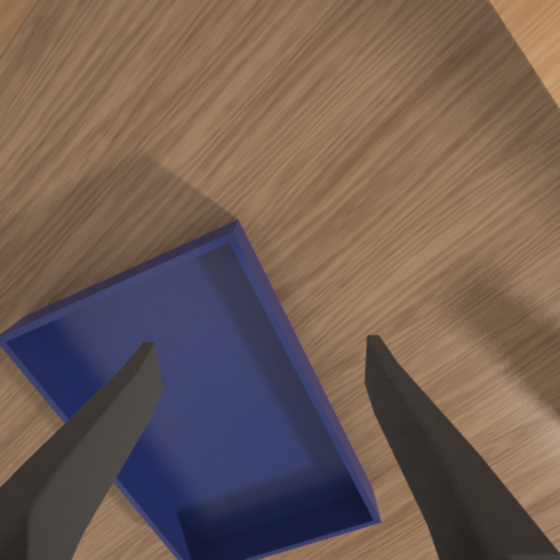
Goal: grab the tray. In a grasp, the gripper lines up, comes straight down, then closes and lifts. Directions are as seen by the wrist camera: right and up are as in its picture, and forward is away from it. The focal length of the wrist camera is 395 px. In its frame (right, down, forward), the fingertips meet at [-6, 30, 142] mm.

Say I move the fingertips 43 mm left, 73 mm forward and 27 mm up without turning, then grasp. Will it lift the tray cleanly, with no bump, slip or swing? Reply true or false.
false

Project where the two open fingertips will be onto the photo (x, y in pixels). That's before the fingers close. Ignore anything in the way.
[120, 287] and [256, 282]

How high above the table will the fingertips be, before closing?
9 mm
